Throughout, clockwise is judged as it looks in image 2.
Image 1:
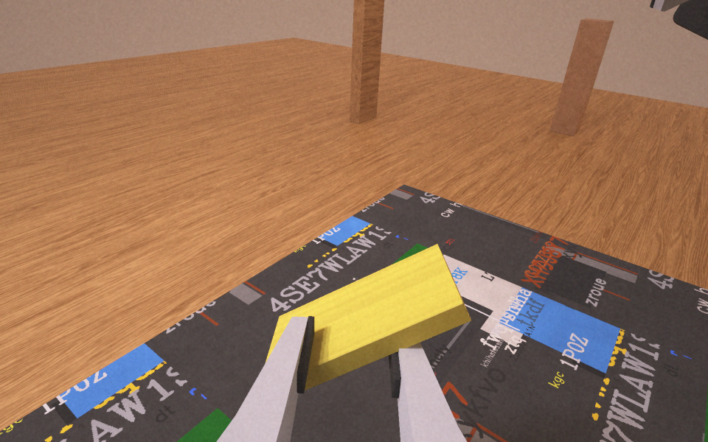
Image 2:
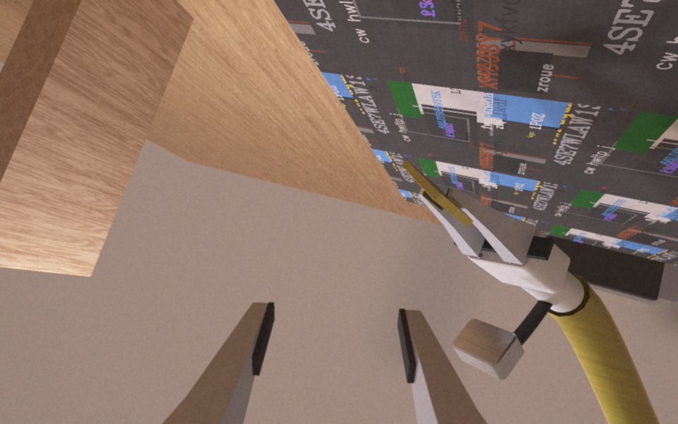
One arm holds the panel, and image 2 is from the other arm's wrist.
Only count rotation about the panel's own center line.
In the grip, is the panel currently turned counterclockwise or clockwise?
Clockwise
